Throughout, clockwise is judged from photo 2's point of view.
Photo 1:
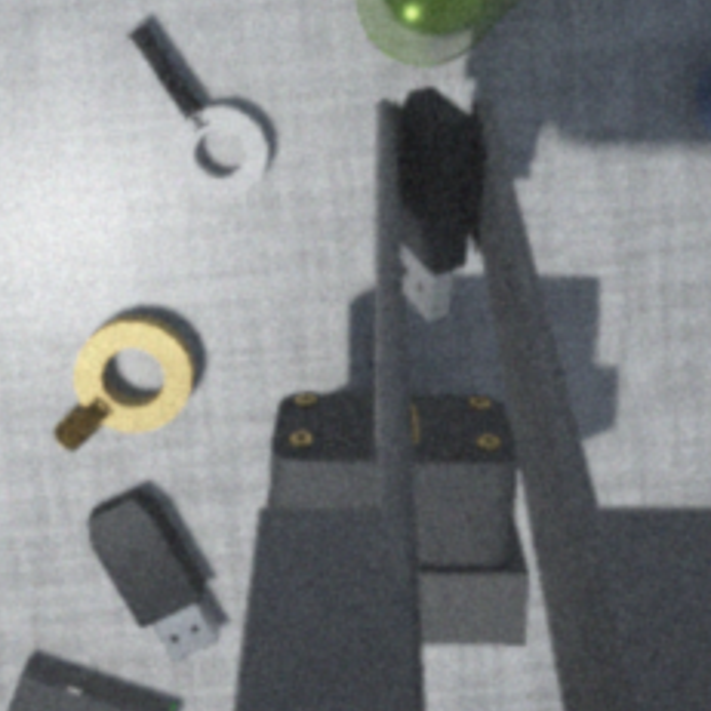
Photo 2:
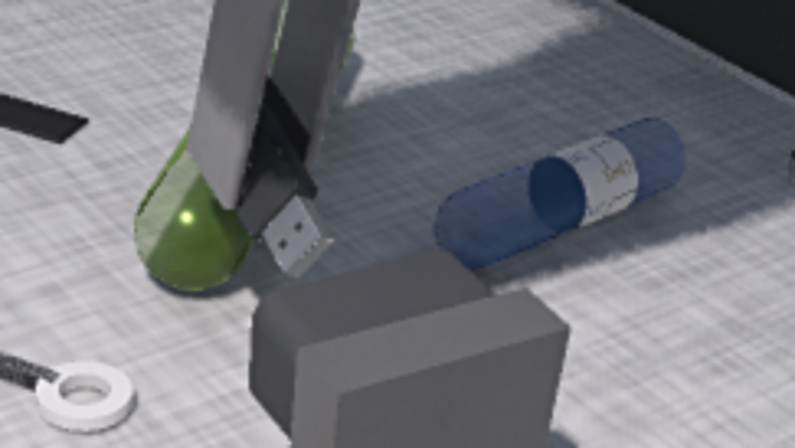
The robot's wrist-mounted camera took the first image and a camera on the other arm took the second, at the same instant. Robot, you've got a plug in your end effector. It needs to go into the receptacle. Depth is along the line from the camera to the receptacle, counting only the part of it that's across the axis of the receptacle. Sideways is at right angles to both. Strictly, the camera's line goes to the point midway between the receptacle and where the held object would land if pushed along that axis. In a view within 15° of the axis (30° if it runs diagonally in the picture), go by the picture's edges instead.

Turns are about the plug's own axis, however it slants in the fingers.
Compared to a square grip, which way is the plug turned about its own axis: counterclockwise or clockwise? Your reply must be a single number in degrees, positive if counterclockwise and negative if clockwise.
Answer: -29.5
